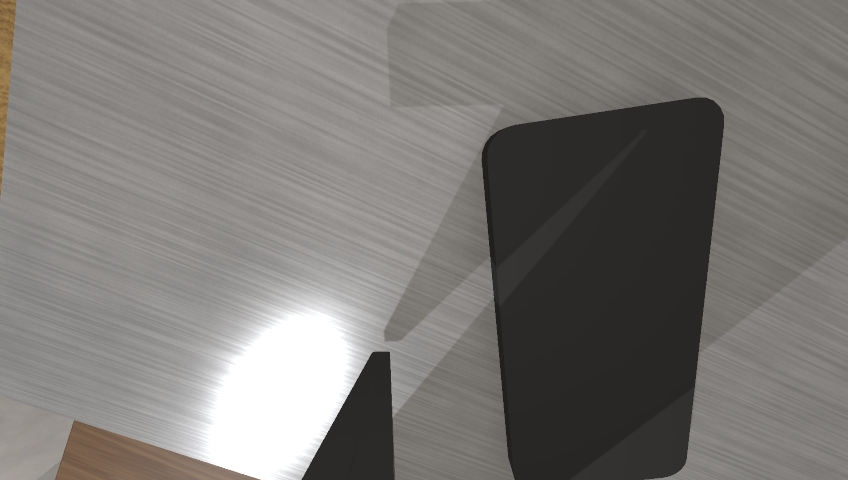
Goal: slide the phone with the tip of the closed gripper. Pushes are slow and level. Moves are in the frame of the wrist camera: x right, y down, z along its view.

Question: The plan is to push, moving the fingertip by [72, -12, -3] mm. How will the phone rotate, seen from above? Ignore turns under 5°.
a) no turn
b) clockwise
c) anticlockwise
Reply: a

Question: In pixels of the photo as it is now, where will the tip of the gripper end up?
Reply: [558, 328]

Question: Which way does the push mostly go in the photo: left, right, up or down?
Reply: right

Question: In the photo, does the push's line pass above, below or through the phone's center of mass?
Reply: Through it

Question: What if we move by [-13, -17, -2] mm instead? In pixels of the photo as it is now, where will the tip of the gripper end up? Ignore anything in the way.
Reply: [348, 316]

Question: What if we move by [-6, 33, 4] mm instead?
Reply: [368, 427]

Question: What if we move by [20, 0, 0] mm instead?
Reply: [429, 355]
